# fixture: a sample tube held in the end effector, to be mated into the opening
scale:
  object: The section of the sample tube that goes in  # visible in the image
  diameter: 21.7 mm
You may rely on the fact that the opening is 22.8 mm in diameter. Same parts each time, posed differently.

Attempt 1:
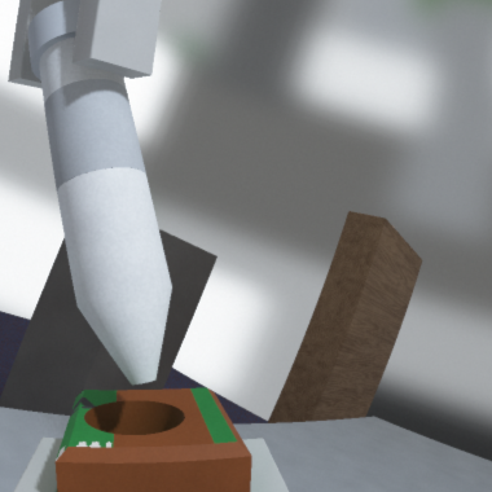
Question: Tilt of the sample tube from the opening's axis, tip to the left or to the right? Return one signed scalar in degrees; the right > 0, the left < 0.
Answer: 12
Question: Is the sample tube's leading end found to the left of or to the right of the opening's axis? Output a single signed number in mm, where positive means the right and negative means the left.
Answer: 2.2

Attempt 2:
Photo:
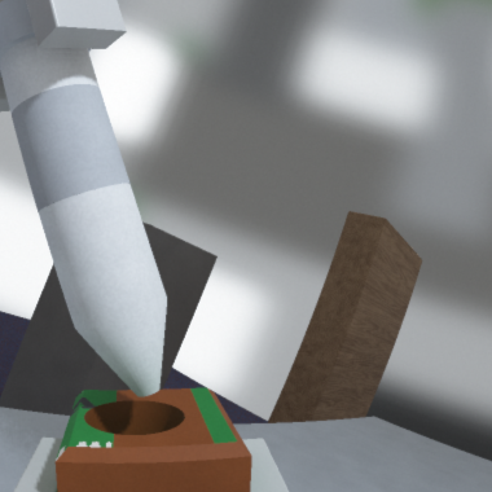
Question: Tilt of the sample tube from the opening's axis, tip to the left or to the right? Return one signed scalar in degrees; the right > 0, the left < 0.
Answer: 18
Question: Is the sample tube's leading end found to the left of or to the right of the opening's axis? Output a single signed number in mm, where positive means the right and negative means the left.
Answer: 3.2

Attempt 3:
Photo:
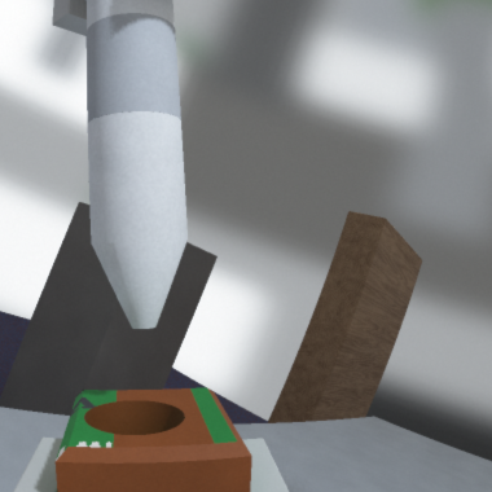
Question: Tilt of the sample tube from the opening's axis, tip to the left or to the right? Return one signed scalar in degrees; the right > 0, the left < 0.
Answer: 2
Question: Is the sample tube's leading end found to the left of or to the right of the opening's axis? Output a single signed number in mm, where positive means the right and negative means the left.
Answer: 2.4

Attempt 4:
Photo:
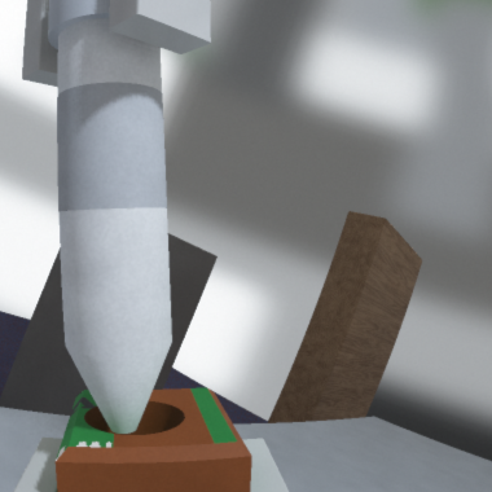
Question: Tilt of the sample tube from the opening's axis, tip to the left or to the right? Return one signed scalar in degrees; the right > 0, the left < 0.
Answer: 2
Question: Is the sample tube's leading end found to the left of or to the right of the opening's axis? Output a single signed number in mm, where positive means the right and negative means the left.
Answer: -2.4

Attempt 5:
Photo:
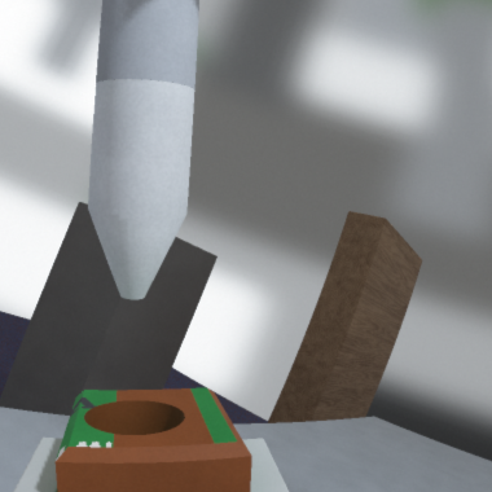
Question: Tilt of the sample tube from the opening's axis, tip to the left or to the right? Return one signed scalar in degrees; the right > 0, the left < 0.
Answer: -3
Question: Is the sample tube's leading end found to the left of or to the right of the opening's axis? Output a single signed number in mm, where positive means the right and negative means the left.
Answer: 0.0

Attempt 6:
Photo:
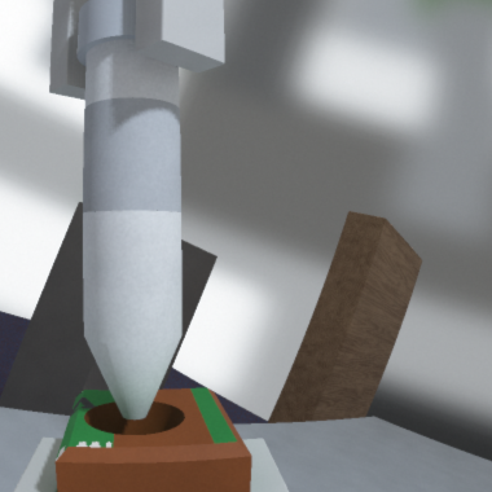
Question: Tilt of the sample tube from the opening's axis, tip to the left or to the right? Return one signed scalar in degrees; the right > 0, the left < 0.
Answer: 0
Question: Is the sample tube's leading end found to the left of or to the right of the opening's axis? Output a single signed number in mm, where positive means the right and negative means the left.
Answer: 0.0

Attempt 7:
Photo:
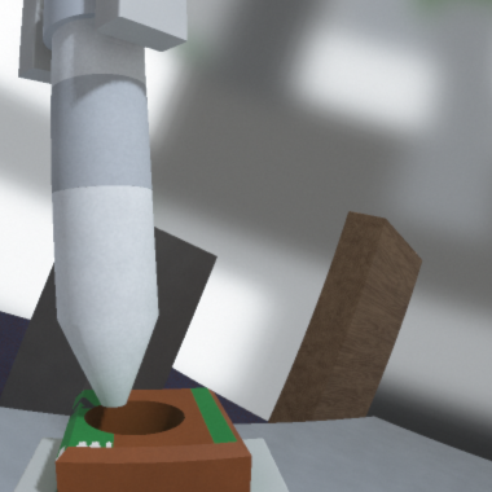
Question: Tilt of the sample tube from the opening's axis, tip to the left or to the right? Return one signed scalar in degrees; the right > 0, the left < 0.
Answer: 3
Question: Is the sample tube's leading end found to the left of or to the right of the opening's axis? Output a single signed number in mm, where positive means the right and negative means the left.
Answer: -4.5

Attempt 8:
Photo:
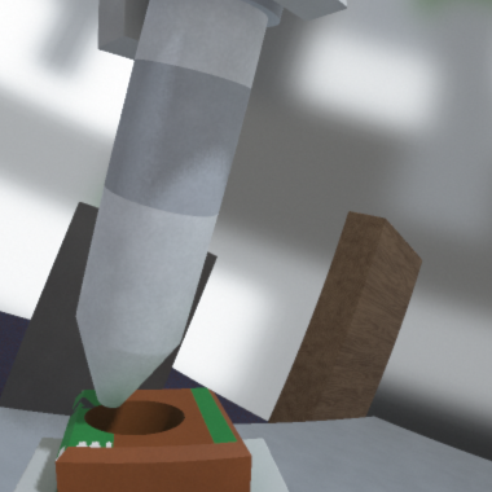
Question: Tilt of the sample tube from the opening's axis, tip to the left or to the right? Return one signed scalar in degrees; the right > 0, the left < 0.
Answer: -13
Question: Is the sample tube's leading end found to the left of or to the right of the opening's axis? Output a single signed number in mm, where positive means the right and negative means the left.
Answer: -5.4
